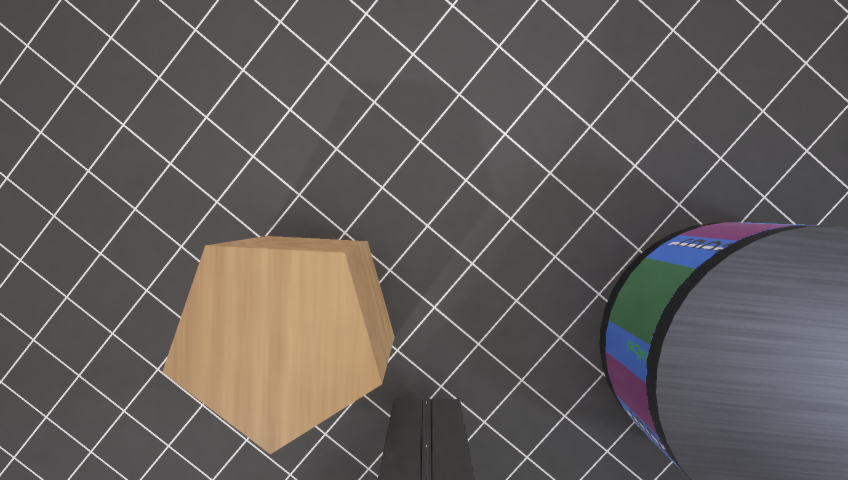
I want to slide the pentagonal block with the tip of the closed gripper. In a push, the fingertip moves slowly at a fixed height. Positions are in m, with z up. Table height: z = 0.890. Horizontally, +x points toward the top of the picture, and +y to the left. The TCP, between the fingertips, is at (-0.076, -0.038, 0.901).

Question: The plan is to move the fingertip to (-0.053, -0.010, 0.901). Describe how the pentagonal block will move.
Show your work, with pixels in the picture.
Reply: The push goes from (426, 415) to (345, 350).
In the picture, it goes mostly left.
The center of mass is at (297, 322). Projected to the push's height, it's at (305, 315).
The push's line passes through the center of mass.
Pushing left, through the center of mass, slides it with almost no turn.
Answer: It slides along with almost no turn.

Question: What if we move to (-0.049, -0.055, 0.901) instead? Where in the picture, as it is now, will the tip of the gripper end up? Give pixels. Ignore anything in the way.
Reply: (477, 340)
